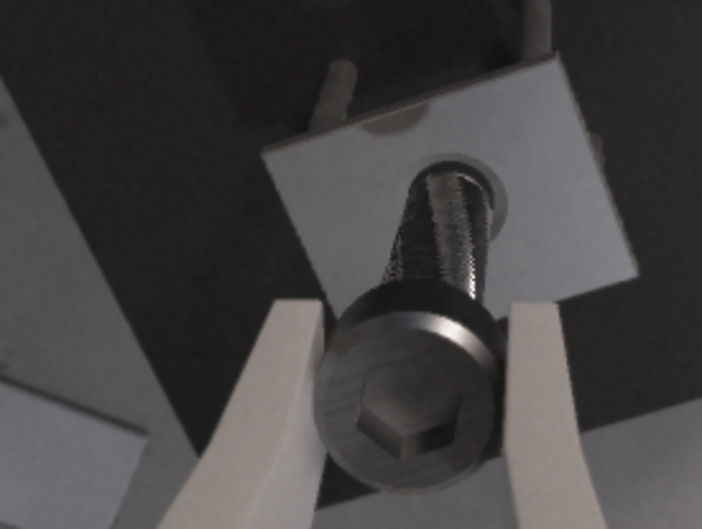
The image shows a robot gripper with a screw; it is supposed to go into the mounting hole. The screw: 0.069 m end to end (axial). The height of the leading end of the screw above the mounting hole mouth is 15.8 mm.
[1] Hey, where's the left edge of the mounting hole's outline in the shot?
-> (407, 199)

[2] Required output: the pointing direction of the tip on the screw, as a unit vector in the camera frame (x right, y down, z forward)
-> [0.01, -0.23, 0.97]

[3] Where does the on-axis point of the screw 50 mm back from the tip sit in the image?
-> (422, 340)

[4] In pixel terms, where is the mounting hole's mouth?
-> (450, 205)

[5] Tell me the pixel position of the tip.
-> (448, 212)

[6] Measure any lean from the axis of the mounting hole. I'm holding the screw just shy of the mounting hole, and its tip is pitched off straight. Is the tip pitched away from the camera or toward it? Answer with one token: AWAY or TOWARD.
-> AWAY

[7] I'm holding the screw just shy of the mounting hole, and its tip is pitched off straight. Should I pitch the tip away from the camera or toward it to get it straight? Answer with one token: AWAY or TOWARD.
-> TOWARD

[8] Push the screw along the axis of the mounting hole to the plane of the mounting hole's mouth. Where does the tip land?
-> (454, 163)

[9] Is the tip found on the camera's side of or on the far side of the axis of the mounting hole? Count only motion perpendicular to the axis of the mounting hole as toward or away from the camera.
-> Camera's side

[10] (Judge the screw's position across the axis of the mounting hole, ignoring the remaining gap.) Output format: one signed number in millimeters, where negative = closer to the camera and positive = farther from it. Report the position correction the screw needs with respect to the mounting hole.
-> 6.6

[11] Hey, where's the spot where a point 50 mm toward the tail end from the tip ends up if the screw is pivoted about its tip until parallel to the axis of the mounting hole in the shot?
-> (421, 420)

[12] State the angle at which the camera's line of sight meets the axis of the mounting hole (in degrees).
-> 26°

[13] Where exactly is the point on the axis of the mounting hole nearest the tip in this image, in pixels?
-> (443, 256)

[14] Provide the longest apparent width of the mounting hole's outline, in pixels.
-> 87 px

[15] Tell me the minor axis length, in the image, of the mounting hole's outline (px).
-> 78 px

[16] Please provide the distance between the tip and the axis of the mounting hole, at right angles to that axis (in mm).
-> 6.6 mm
